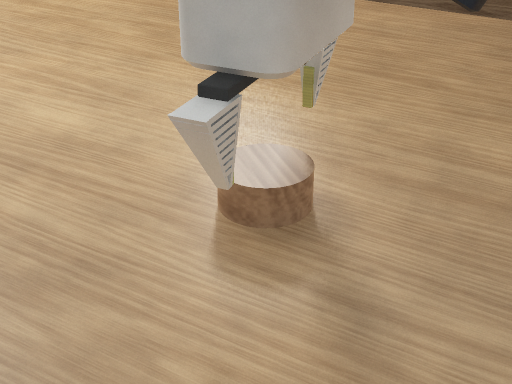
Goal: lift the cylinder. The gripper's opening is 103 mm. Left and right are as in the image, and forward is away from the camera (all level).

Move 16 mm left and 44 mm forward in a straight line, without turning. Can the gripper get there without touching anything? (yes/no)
yes
